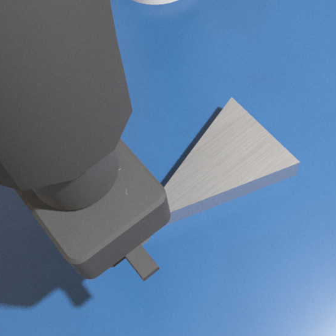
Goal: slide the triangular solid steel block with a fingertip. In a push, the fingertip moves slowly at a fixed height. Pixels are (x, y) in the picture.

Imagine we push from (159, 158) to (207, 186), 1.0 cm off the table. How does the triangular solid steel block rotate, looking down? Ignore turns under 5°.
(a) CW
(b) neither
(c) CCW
c
